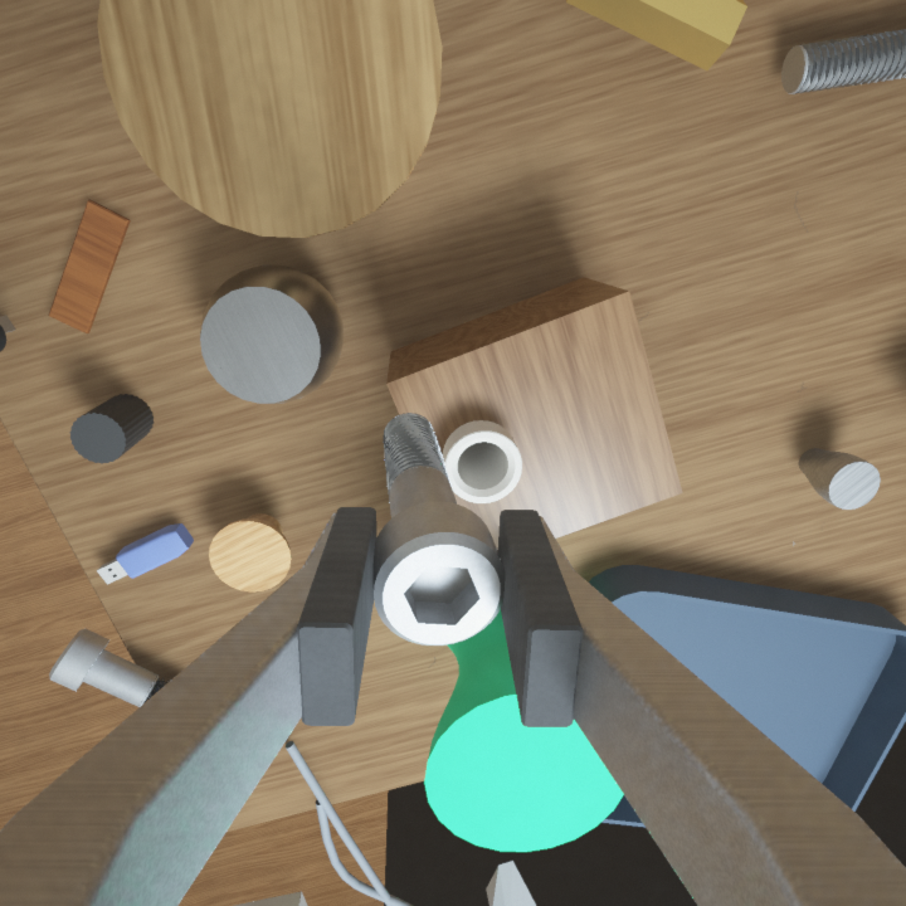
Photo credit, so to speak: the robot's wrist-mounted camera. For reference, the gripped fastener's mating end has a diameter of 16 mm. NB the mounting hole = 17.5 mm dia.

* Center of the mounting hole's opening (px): (483, 468)
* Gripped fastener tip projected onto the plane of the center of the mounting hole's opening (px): (408, 422)
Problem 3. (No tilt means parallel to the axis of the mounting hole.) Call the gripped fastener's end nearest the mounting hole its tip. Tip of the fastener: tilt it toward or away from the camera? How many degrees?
Away, 2.6°
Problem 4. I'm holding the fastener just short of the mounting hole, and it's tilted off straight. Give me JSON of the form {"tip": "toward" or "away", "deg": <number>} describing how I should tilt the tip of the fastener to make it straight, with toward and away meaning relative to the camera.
{"tip": "away", "deg": 2.6}
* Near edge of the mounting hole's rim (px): (479, 444)
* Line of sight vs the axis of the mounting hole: 23.0°
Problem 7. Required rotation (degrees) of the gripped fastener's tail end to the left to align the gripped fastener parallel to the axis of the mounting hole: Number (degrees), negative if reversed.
+3.8
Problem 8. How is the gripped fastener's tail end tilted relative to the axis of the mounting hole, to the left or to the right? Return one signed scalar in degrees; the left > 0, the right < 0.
-3.8
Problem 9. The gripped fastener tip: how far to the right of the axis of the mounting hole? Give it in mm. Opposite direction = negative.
-21.9
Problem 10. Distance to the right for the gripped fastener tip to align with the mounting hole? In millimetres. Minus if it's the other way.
+21.9
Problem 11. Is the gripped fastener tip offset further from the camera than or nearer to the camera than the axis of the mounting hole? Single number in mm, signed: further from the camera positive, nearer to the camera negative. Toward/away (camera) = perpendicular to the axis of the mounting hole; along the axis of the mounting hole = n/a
-20.5
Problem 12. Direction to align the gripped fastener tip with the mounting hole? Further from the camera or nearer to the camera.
Further
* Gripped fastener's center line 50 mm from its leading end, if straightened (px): (408, 507)
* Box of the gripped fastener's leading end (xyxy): [384, 413, 432, 458]
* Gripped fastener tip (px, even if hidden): (408, 436)
